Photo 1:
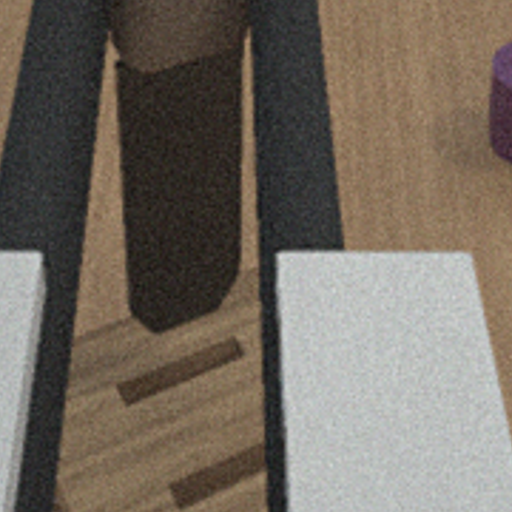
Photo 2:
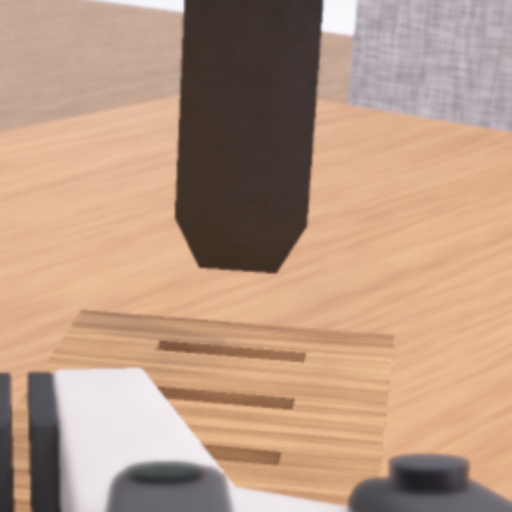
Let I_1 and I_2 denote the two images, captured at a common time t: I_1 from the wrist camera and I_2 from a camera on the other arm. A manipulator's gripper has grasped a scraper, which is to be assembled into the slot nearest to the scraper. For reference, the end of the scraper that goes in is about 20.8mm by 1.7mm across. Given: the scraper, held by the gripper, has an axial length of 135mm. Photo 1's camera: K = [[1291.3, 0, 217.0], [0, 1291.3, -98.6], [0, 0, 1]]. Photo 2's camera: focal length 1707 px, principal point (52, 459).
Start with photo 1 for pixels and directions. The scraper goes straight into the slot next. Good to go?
Yes. It's lined up and straight, so push it straight in.
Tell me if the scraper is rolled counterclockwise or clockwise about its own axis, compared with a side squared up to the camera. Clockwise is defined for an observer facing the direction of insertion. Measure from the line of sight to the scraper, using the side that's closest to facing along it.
counterclockwise
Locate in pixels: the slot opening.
(182, 370)
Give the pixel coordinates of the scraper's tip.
(185, 321)
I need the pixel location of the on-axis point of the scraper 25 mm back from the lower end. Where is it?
(183, 219)
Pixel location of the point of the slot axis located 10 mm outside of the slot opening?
(181, 333)
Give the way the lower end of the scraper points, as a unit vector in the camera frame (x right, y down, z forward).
[0.00, 0.85, 0.53]
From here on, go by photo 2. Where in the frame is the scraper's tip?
(237, 270)
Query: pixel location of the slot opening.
(230, 351)
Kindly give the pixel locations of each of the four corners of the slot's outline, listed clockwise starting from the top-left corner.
(159, 340), (306, 352), (304, 362), (154, 350)
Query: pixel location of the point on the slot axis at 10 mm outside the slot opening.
(234, 292)
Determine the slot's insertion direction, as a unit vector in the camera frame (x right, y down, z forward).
[-0.02, 0.92, 0.38]
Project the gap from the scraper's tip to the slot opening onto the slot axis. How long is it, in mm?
14.0 mm
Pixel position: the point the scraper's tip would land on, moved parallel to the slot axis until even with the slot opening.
(233, 353)
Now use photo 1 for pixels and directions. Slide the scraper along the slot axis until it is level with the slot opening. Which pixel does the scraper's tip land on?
(186, 373)
